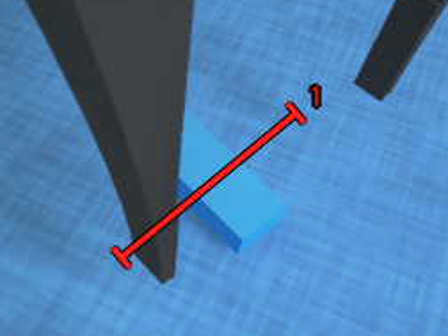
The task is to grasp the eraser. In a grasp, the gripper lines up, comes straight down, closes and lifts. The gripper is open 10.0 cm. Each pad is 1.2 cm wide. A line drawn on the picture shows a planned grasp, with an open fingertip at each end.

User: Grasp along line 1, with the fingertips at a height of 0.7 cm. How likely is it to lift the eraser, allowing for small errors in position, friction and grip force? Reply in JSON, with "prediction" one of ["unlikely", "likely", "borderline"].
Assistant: {"prediction": "likely"}
